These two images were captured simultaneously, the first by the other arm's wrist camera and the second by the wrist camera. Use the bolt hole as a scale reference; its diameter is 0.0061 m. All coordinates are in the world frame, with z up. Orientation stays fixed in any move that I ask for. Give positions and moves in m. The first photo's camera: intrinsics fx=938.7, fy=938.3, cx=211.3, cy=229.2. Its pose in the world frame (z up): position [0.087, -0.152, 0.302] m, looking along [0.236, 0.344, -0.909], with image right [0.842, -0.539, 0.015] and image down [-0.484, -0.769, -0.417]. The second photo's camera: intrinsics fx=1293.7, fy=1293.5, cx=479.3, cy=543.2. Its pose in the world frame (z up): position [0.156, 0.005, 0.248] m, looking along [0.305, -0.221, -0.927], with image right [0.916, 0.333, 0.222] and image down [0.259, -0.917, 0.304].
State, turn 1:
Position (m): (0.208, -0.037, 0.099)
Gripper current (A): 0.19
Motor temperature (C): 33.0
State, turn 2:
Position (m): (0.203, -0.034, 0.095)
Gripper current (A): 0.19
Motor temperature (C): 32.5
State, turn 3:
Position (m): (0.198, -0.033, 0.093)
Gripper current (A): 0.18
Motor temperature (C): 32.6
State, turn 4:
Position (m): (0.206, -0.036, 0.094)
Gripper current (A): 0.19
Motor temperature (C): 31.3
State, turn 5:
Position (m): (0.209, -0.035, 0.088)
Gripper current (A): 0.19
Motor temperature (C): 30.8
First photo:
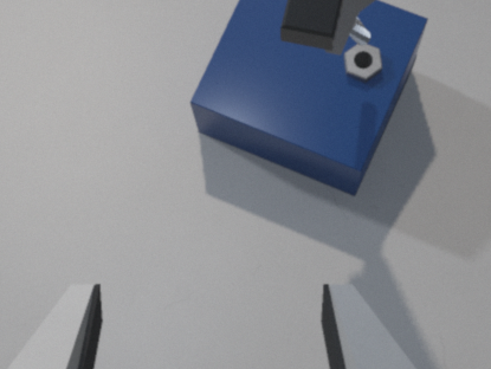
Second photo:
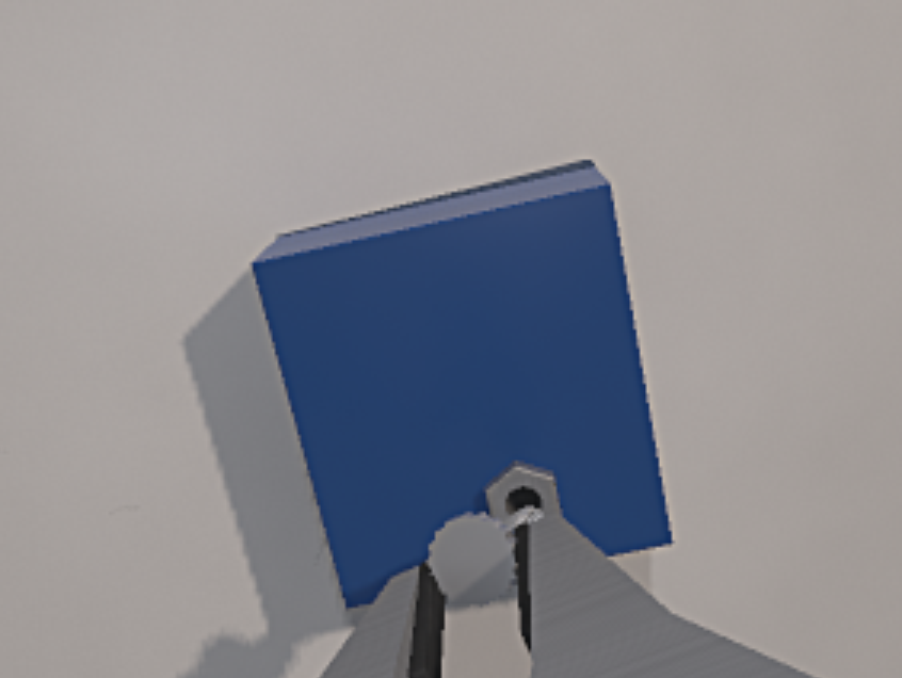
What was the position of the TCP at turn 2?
(0.203, -0.034, 0.095)
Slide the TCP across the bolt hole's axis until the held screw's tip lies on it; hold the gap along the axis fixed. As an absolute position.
(0.209, -0.037, 0.088)
